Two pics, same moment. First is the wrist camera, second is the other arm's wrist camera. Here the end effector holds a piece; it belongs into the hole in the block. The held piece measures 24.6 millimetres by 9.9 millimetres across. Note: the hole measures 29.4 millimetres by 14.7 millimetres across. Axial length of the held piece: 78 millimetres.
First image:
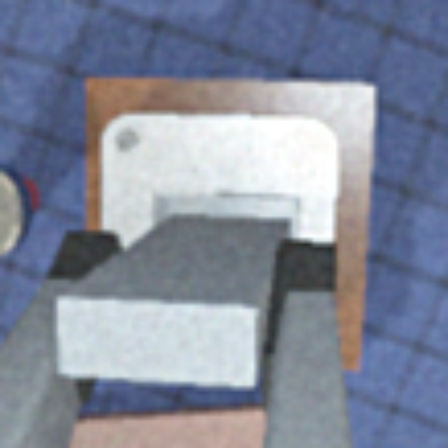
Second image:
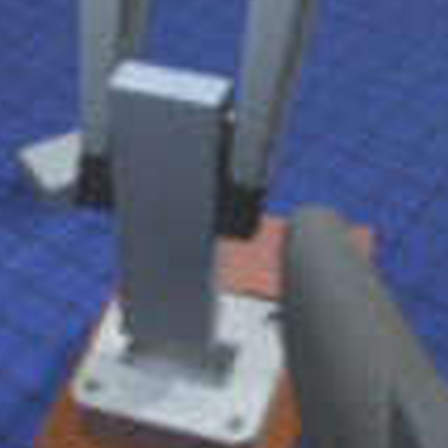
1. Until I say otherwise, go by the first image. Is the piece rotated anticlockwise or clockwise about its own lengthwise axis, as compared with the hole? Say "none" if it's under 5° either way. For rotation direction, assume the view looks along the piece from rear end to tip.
none
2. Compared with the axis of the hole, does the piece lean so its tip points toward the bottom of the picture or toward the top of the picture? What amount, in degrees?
0°
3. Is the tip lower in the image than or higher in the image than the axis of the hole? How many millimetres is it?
lower, 0.4 mm
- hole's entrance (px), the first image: x=225, y=232
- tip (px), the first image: x=231, y=239
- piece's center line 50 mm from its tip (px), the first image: x=191, y=292
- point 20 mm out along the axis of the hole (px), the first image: x=212, y=248
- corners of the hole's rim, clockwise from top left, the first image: x=158, y=195, x=296, y=200, x=293, y=269, x=157, y=262
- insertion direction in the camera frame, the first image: [0.07, -0.23, 0.97]
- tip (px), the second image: x=170, y=331
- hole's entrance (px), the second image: x=176, y=353
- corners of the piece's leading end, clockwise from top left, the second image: x=132, y=308, x=220, y=329, x=209, y=355, x=119, y=334
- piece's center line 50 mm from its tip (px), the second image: x=169, y=183
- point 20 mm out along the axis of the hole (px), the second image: x=177, y=300
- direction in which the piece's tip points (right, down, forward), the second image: [-0.02, 0.77, 0.64]
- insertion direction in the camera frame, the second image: [-0.02, 0.77, 0.64]
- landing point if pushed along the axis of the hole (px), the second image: x=170, y=350
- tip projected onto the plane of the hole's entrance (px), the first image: x=235, y=234
